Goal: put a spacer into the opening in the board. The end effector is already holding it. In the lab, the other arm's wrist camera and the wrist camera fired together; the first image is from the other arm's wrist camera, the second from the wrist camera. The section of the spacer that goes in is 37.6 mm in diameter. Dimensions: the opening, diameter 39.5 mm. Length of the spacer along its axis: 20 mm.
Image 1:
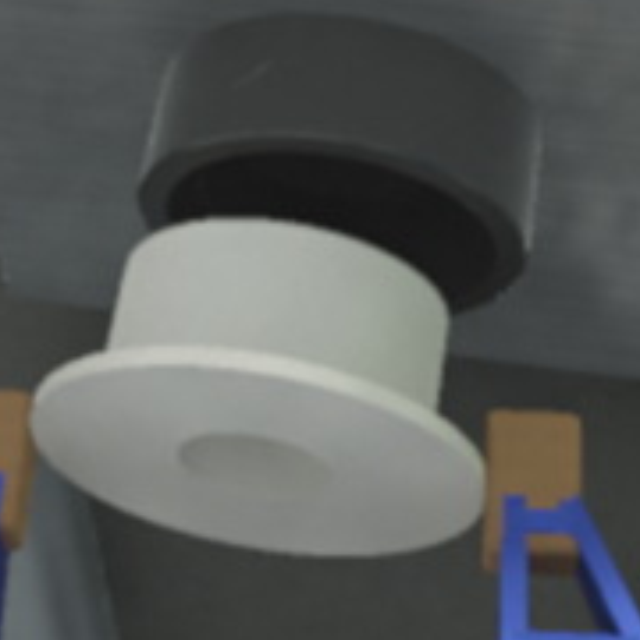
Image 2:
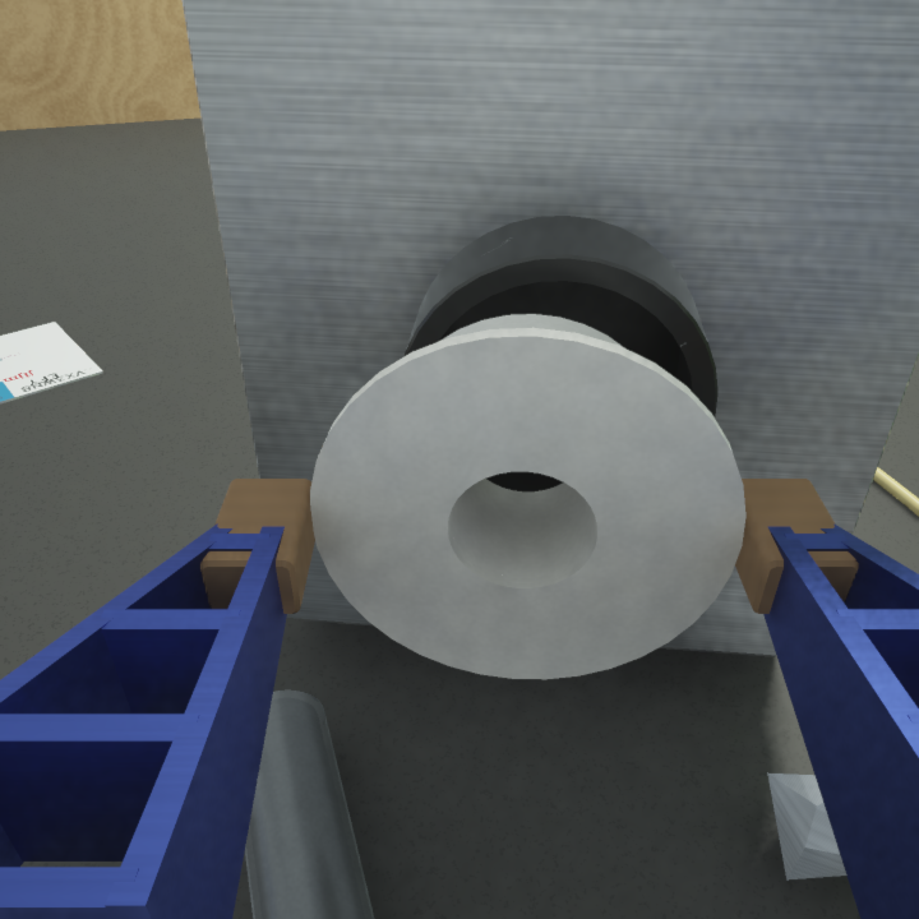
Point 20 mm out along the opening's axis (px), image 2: (554, 489)
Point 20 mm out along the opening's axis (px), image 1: (302, 393)
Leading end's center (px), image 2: (526, 440)
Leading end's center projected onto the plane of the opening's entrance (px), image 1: (298, 231)
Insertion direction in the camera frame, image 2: [0.10, -0.57, 0.82]

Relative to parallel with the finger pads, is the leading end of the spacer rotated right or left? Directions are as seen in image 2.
Right
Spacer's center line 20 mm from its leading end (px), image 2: (522, 531)
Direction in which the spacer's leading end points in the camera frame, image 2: [0.10, -0.56, 0.82]
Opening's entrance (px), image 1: (330, 235)
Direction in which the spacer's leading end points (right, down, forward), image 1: [0.16, -0.78, 0.60]
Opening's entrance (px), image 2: (554, 408)
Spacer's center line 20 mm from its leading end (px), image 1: (255, 463)
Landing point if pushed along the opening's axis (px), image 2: (528, 407)
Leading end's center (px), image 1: (285, 299)

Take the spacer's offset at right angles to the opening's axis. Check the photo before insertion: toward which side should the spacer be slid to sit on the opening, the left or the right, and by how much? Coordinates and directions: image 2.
The right, 4 mm

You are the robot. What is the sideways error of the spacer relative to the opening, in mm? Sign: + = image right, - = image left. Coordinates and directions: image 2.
-4 mm
